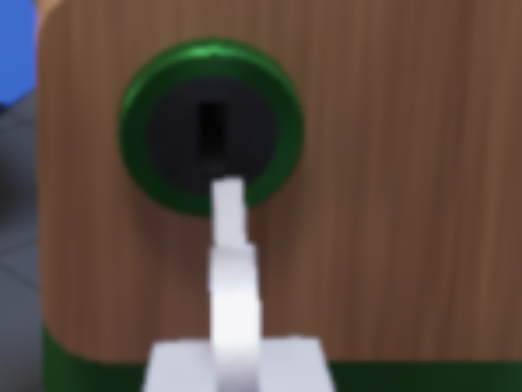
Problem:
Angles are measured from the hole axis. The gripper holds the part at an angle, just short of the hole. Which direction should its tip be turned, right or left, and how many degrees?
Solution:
Left, 2 degrees
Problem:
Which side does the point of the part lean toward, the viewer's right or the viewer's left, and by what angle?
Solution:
The viewer's right, 2°
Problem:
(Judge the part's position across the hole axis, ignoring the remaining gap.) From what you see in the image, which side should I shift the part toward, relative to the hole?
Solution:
The left
